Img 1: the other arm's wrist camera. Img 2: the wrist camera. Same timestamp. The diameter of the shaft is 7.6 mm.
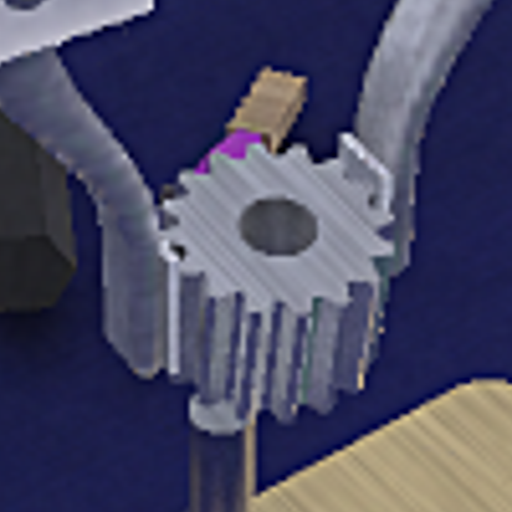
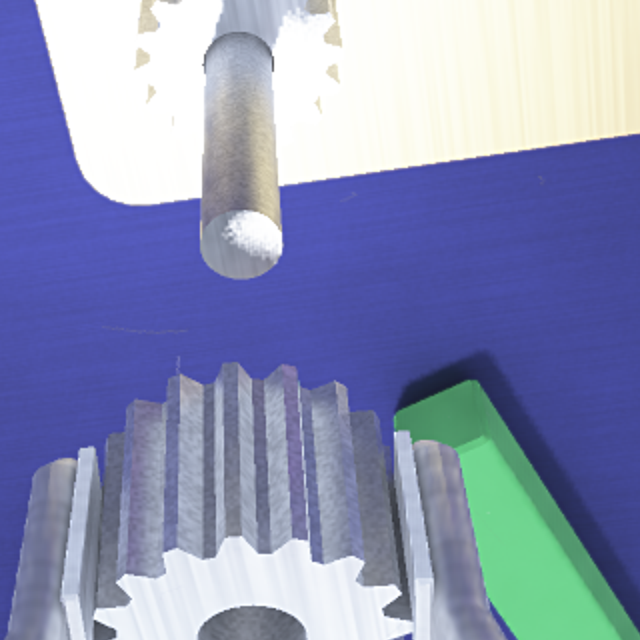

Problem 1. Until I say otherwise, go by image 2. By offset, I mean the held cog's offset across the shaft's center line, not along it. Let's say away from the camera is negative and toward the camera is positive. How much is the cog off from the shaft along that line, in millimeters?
-9 mm
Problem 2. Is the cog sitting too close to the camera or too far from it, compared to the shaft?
Too far
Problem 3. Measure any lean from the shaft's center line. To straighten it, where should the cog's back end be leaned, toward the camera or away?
It should be leaned toward the camera.
